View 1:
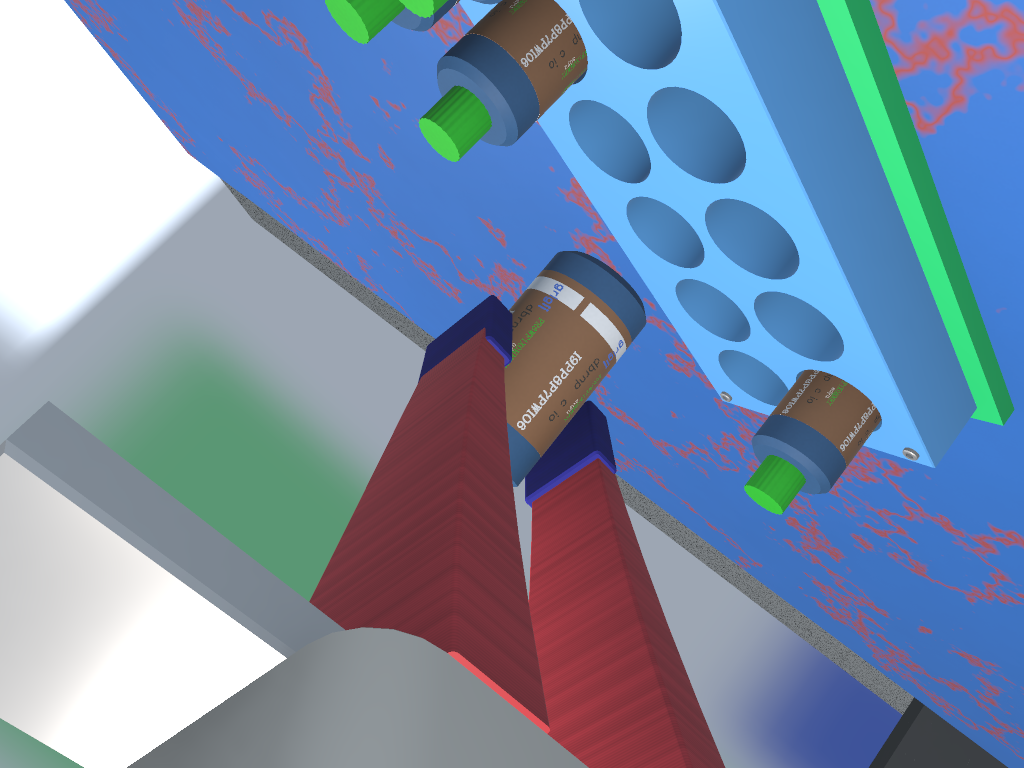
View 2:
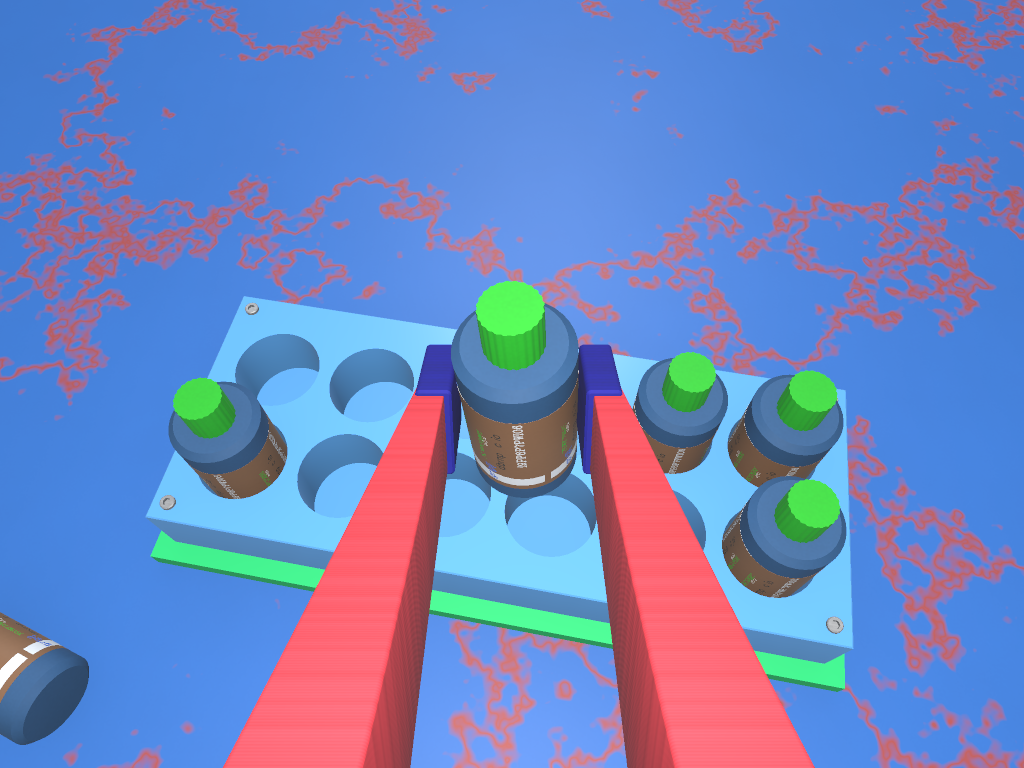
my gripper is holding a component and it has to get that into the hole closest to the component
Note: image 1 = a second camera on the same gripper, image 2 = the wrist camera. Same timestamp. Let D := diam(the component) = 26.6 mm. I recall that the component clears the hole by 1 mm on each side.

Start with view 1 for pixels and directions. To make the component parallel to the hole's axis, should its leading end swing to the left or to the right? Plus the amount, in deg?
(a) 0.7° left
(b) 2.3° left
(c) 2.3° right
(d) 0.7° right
c
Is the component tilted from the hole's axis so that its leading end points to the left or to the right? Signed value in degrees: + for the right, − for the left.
-2.3
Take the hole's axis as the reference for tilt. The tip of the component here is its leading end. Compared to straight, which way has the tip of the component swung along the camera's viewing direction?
Toward the camera
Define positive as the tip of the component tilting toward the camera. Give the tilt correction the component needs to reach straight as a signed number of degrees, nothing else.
-3.1
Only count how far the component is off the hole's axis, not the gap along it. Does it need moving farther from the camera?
No.
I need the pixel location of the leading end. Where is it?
[604, 284]
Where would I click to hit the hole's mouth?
[694, 137]
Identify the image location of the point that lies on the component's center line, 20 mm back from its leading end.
[552, 349]
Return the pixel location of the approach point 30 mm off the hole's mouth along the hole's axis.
[618, 222]
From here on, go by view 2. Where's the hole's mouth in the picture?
[550, 511]
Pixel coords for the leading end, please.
[525, 453]
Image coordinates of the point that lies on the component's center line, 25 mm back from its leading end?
[520, 406]
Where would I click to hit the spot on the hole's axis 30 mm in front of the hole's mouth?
[554, 473]
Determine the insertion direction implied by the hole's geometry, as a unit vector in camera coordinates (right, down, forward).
[0.00, 0.50, 0.87]
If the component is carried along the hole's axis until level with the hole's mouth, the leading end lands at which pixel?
[524, 509]
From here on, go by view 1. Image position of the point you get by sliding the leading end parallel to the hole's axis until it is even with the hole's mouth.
[711, 163]
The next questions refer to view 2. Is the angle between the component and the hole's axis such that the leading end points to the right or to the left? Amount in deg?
right, 3.4°
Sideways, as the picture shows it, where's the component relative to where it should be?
Too far left
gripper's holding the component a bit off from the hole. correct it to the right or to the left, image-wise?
to the right
